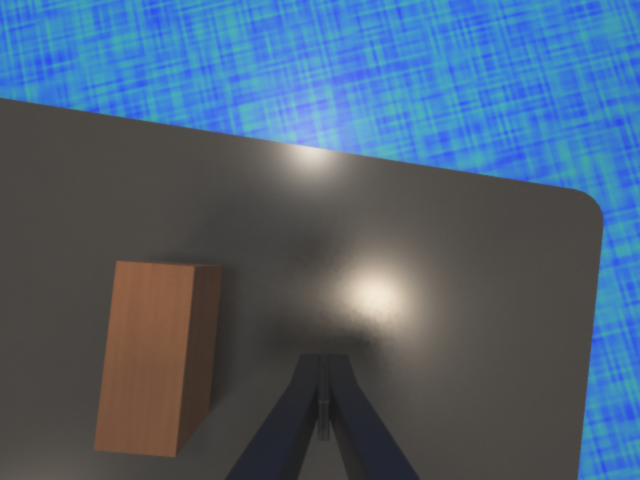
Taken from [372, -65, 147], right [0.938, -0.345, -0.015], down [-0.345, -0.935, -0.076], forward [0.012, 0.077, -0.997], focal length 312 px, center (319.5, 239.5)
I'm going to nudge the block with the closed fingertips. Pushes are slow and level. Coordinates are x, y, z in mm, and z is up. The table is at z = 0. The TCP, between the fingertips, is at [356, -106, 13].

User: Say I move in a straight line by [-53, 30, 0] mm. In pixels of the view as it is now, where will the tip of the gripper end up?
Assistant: [183, 343]

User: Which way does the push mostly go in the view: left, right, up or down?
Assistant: left

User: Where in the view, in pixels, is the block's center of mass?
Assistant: [167, 345]

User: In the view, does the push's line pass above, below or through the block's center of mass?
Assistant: Through it

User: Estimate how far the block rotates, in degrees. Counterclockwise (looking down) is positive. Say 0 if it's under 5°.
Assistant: 0
